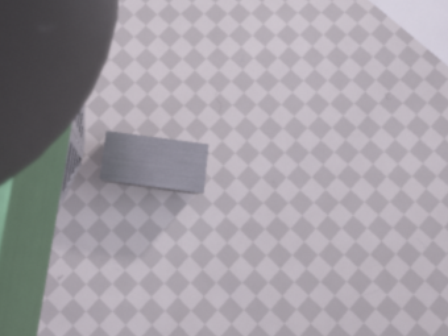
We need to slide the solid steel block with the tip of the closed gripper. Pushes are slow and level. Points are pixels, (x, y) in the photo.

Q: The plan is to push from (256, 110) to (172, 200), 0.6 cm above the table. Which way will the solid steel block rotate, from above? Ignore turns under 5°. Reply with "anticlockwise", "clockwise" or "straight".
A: clockwise
